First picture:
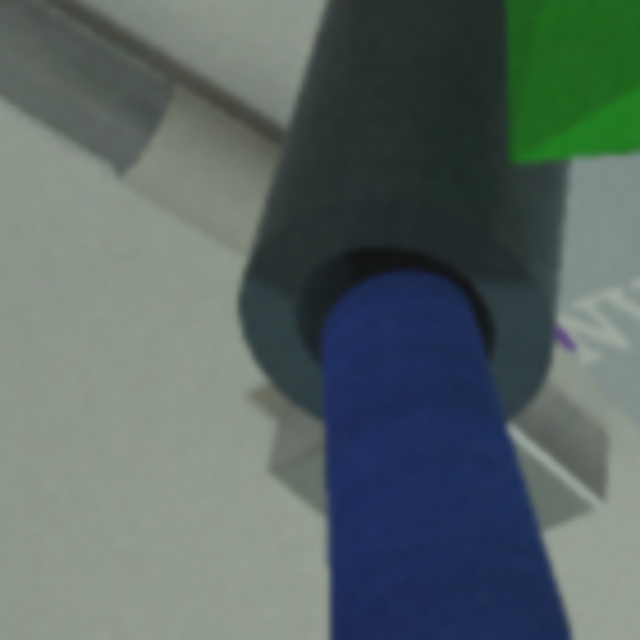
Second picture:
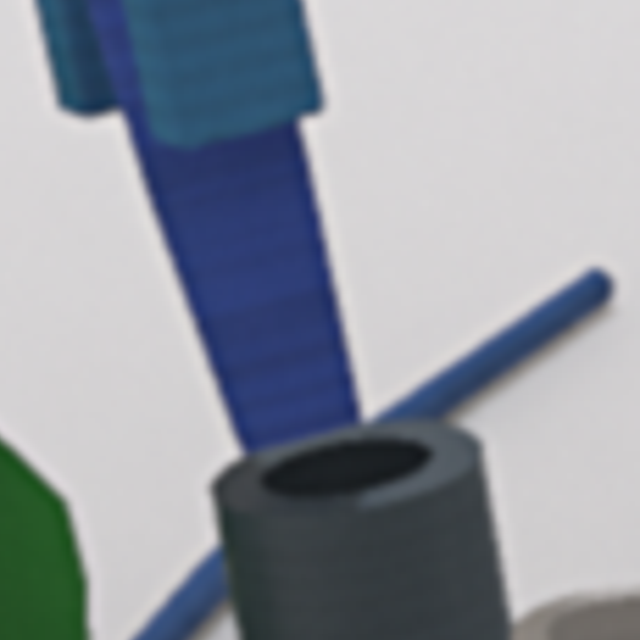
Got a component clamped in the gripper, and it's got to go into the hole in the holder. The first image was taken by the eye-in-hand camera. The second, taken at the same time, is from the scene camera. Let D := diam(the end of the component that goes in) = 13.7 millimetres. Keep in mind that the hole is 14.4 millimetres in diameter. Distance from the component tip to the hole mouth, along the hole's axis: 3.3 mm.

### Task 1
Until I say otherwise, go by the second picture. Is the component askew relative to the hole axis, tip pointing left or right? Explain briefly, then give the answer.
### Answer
Tip at (302, 437)
20 mm back along its center line: (235, 203)
If it were straight, that would be at (260, 208)
The difference has a component of 24.0 px left
At about 12.34 px/mm, that's 24.0 / 12.34 = 1.9 mm
Its tail end leans asin(1.9 / 20) = 5° that way, so its tip points right
So: Right

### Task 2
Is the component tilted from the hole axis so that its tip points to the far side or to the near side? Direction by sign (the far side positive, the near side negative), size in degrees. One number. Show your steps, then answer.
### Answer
If it were straight, the component would be seen about 72° from end-on
It's seen about 88° from end-on
Its tail end leans 88 - 72 = 16° to the far side, so its tip points to the near side
So: -16

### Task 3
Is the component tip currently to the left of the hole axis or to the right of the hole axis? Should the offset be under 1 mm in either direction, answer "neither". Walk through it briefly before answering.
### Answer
Tip at (302, 437), hole at (346, 467)
Gap along the axis ≈ 3.3 mm
Pushed straight in, it lands at (309, 474)
Its miss has a component of 38.1 px left
Scale that way ≈ 12.21 px/mm
Offset = 38.1 / 12.21 = 3.1 mm
So: Left

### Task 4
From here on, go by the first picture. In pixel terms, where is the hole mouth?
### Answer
(394, 326)

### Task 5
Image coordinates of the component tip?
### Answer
(397, 332)

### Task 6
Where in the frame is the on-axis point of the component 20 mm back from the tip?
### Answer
(445, 613)

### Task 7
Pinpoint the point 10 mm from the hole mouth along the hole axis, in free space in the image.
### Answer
(370, 451)

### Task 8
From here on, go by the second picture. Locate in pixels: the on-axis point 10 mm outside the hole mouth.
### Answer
(326, 353)

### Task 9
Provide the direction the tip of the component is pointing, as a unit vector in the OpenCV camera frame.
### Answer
[0.25, 0.96, 0.12]

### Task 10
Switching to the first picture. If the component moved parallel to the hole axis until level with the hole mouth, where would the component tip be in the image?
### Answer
(405, 294)
